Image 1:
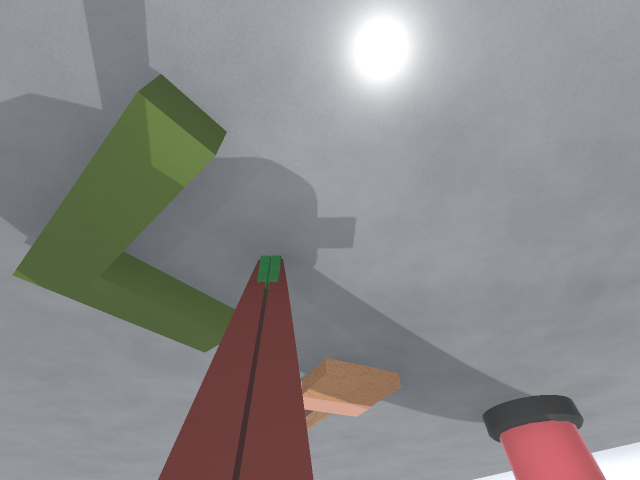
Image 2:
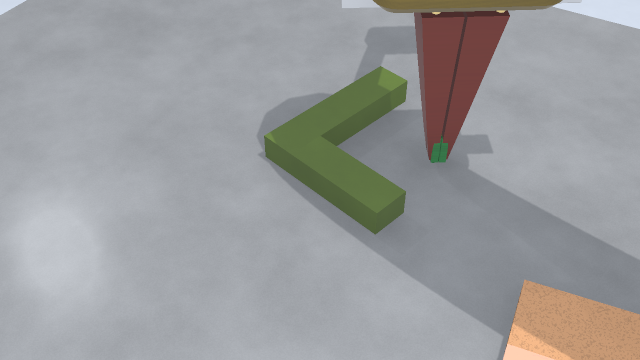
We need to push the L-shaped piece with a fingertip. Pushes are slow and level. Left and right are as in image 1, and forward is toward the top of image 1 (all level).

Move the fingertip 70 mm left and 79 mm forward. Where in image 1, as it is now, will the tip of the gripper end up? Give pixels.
(30, 105)

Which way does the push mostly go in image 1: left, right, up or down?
left

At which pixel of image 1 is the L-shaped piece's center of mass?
(136, 254)

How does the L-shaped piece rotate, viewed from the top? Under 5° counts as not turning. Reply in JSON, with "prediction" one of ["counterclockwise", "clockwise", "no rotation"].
{"prediction": "counterclockwise"}
